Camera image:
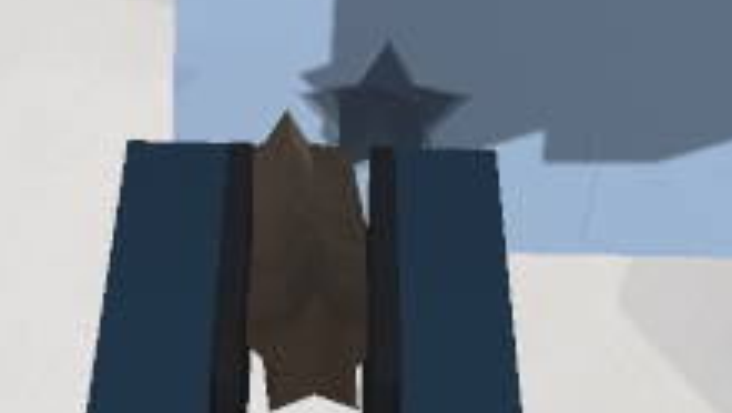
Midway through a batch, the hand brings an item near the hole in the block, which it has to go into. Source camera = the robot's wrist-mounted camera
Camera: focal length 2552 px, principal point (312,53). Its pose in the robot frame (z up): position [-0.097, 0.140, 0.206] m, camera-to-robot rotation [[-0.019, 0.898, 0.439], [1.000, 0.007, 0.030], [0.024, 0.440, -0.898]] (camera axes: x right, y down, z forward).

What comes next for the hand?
Swing the item's rear end 3 deg left, pivoting on its tip. Move the item 7.1 mm right and 0.6 mm farther from the camera. Then push it straight in.
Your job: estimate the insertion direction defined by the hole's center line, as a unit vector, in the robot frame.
[0.00, 0.00, -1.00]
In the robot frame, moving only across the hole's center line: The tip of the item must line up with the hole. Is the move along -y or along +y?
+y
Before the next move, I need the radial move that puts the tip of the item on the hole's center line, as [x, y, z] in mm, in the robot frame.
[0.0, 7.1, 0.0]
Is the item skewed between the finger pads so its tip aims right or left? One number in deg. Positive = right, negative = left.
-5
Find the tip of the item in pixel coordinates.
(285,169)
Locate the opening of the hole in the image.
(382,119)
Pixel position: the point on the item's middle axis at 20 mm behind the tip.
(308,317)
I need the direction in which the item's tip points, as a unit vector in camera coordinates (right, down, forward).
[-0.08, -0.42, 0.90]
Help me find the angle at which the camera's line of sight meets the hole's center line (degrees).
28 deg
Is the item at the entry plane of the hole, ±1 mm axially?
no
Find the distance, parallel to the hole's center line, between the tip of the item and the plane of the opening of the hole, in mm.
7.6 mm
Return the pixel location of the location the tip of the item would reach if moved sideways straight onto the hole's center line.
(387,170)
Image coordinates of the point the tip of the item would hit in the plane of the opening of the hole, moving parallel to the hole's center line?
(284,118)
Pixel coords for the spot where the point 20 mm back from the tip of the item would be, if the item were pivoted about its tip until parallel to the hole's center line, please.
(290,322)
